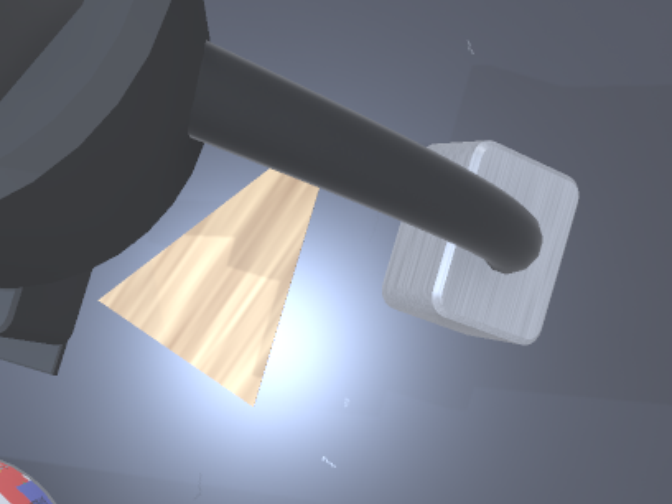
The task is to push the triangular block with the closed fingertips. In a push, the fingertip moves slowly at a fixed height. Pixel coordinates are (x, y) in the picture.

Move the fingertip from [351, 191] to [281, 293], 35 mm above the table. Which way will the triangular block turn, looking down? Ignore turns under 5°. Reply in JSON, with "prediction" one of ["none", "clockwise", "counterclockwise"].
{"prediction": "none"}
